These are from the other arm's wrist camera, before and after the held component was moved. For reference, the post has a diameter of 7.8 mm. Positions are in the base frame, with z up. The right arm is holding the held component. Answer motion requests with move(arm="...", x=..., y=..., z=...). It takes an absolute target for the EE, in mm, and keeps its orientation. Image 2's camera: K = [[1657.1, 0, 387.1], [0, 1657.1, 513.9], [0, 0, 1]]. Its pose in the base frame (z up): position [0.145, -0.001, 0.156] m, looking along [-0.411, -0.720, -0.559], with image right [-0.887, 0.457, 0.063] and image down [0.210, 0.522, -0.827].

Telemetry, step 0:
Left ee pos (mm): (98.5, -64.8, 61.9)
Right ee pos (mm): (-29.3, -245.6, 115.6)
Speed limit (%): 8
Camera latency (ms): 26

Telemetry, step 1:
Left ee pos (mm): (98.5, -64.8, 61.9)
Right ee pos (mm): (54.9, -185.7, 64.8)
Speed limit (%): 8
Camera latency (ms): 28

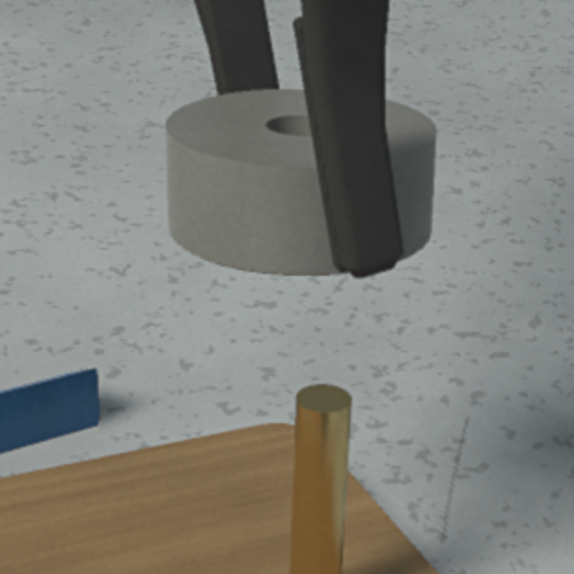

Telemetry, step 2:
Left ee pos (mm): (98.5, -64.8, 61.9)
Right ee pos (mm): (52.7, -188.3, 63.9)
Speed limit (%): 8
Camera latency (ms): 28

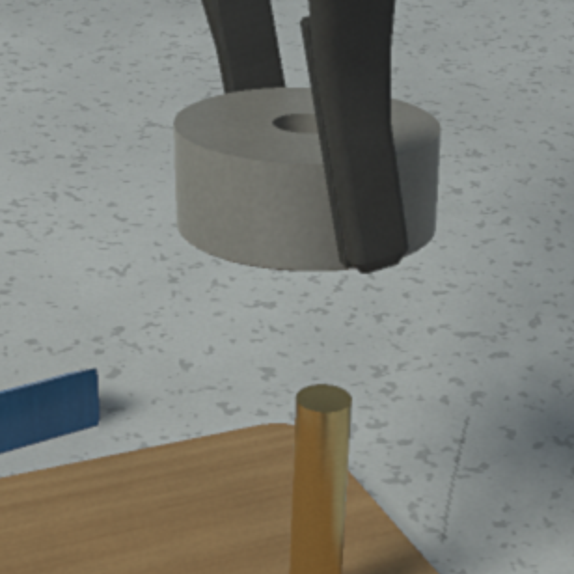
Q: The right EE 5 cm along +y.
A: move(arm="right", x=52.7, y=-138.3, z=63.9)

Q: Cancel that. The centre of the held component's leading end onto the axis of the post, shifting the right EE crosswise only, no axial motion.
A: move(arm="right", x=54.1, y=-177.9, z=63.9)
